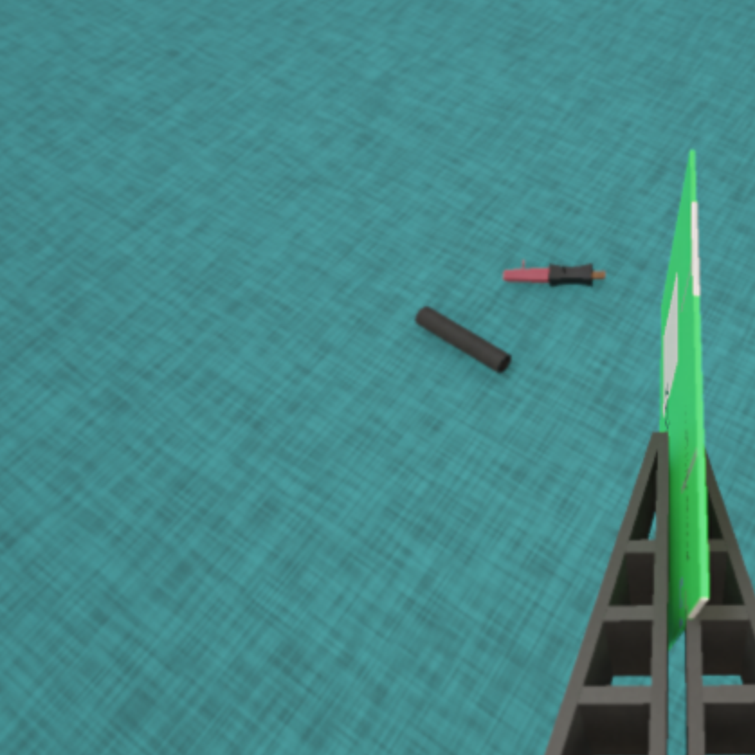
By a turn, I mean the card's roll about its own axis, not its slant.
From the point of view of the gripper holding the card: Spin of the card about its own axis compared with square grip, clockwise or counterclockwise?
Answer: clockwise
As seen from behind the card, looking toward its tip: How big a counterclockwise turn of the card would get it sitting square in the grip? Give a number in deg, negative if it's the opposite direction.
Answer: 7
